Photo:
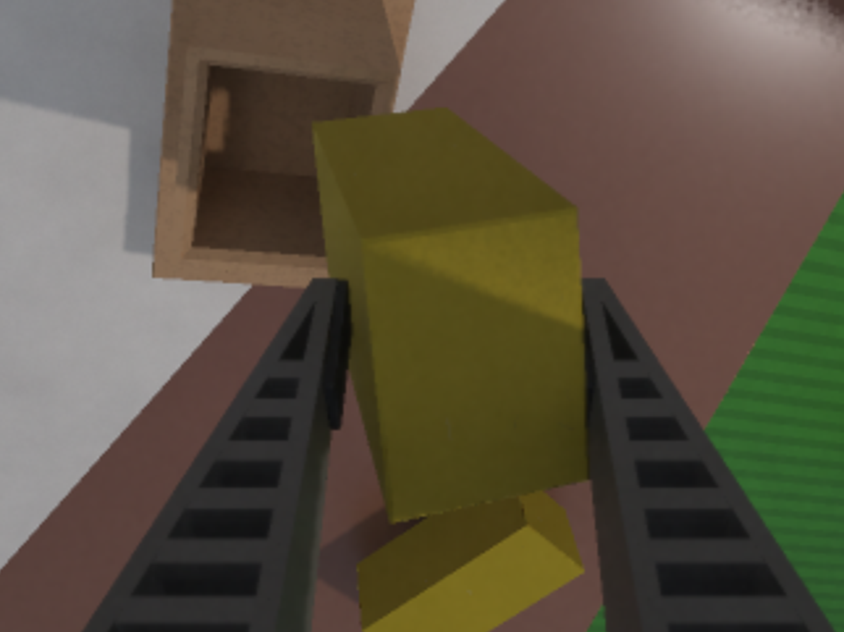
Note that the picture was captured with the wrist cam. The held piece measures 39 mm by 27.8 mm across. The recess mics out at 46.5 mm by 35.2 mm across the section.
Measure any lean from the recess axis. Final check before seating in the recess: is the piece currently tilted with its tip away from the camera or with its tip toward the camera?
It is tilted with its tip 17° away from the camera.

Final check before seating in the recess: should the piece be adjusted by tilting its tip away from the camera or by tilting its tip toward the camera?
It should be adjusted by tilting its tip 17° toward the camera.

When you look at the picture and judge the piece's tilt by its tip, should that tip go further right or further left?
The tip should go further right.

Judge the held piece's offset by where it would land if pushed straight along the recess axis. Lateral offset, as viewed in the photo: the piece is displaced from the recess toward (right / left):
Right

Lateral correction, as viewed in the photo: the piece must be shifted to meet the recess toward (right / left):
Left

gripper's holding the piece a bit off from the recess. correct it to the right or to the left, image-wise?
to the left

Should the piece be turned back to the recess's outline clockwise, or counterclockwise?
clockwise

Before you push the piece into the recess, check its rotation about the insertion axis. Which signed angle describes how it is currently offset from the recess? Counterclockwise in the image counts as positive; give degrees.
+13°
